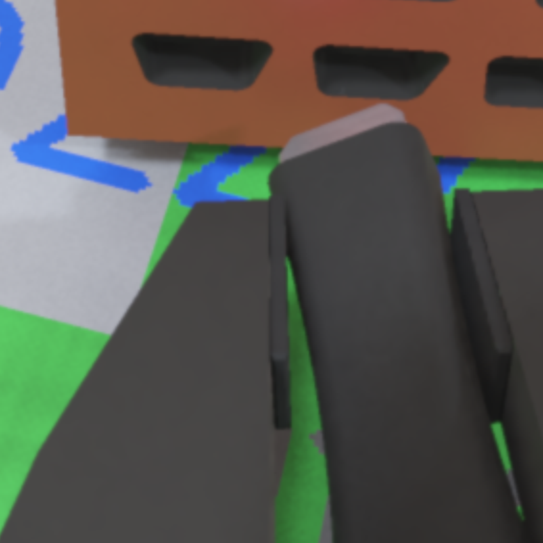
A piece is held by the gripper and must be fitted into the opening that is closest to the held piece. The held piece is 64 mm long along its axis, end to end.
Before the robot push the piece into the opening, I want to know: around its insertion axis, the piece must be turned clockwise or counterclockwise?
Clockwise
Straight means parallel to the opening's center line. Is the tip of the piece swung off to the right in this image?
No.
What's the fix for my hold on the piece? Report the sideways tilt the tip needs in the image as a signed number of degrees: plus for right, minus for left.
6°
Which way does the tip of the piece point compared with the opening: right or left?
Left
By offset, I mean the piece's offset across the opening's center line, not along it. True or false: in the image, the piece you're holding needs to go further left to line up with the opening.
False
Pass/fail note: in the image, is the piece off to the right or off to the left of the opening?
Off to the left
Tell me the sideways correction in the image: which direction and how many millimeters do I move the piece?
Right, 4.1 mm
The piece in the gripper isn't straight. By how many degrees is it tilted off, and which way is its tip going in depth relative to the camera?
10°, tip away from the camera
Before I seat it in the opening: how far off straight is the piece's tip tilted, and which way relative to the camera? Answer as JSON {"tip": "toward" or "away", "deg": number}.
{"tip": "away", "deg": 10}
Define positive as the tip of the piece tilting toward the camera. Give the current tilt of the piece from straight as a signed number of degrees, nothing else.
-10
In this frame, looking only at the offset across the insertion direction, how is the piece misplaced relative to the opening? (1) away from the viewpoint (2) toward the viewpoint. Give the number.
2
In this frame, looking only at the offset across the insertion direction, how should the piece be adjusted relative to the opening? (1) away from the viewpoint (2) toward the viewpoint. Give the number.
1
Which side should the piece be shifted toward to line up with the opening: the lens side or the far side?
the far side
